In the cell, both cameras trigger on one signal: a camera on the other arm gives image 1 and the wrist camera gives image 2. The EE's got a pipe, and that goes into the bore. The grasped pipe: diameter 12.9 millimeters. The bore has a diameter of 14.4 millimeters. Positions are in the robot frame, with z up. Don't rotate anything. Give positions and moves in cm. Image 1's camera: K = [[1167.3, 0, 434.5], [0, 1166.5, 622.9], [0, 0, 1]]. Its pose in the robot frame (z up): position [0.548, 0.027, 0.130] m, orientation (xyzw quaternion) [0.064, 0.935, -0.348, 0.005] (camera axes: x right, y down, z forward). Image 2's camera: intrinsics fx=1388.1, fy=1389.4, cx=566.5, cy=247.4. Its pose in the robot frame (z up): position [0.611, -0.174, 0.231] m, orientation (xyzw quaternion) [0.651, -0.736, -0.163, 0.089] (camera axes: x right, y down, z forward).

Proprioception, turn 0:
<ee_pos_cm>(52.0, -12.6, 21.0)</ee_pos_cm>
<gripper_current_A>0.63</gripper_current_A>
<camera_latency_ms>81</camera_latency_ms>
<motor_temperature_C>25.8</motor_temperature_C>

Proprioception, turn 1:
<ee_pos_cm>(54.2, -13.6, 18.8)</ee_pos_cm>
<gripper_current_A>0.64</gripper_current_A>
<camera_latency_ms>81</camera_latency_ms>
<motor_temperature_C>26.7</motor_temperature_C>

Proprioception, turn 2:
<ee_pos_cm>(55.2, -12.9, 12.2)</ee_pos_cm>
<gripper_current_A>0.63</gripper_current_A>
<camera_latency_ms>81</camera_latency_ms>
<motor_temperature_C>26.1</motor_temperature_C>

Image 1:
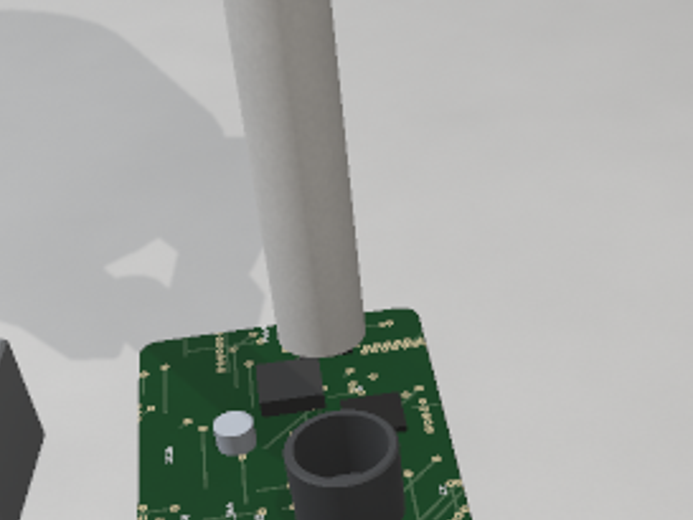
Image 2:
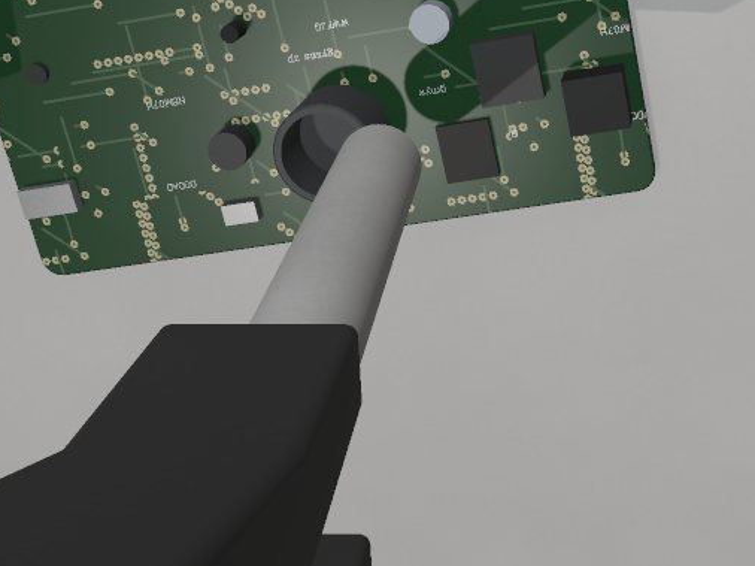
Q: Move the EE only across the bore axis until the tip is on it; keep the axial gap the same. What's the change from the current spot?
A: (-0.1, 1.2, 0.0)
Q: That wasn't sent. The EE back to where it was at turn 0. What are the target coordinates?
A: (52.0, -12.6, 21.0)
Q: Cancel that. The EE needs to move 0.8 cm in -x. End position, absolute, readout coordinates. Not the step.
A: (54.4, -12.9, 12.2)
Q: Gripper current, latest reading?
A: 0.63 A
